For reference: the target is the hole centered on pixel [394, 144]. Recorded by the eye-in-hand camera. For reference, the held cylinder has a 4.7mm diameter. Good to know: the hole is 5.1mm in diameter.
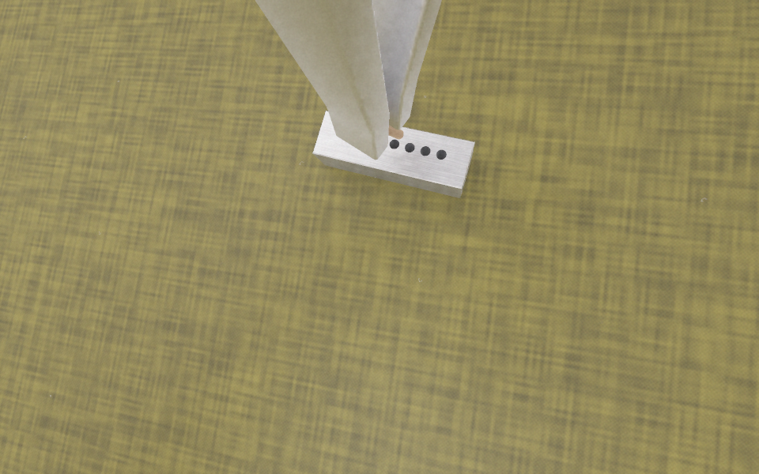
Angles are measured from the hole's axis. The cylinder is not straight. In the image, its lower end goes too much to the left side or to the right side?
right
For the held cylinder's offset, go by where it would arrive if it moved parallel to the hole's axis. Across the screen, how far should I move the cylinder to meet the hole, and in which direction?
3.9 mm to the left
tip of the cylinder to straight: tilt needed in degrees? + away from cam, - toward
-6.2°
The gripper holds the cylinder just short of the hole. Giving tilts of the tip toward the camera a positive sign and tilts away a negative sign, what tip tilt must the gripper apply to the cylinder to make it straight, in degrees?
+6.2°
